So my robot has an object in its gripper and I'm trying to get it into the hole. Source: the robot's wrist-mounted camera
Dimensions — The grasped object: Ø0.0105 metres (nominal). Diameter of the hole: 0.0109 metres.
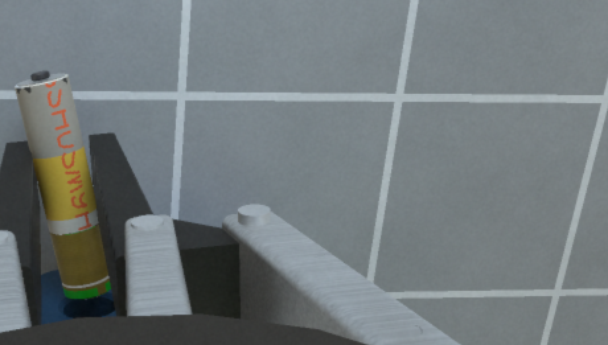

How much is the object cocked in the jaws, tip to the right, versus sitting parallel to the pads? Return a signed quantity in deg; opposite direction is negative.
7
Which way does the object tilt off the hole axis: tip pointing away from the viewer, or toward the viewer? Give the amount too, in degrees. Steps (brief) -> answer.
Tip at (89, 290)
30 mm back along its center line: (57, 150)
If it were straight, that would be at (76, 150)
The difference has a component of 4.0 px away from the viewer
At about 1.47 px/mm, that's 4.0 / 1.47 = 2.7 mm
Its rear end leans asin(2.7 / 30) = 5° that way, so its tip points toward the viewer
=> Toward, 5°
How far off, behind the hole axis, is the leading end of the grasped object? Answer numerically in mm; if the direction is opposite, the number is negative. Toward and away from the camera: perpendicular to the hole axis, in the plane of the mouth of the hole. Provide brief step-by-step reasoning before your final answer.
Tip at (89, 290), hole at (89, 304)
Gap along the axis ≈ 2.1 mm
Pushed straight in, it lands at (90, 299)
Its miss has a component of 4.9 px away from the viewer
Scale that way ≈ 2.18 px/mm
Offset = 4.9 / 2.18 = 2.2 mm
=> 2.2
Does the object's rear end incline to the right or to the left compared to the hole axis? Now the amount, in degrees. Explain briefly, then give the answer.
Tip at (89, 290)
30 mm back along its center line: (57, 150)
If it were straight, that would be at (76, 150)
The difference has a component of 19.0 px to the left
At about 5.16 px/mm, that's 19.0 / 5.16 = 3.7 mm
Its rear end leans asin(3.7 / 30) = 7° that way, so its tip points to the right
=> Left, 7°
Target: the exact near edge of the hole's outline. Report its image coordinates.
(90, 316)
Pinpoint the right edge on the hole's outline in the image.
(115, 301)
